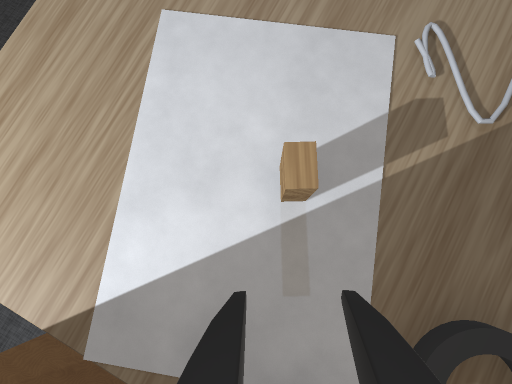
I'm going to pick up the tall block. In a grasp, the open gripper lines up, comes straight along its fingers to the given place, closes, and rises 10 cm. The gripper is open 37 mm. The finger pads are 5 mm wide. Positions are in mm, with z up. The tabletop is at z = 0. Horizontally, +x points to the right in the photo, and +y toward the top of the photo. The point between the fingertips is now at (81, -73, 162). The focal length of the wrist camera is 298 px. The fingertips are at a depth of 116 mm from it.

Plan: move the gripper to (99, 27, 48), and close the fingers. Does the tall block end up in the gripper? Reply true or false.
true
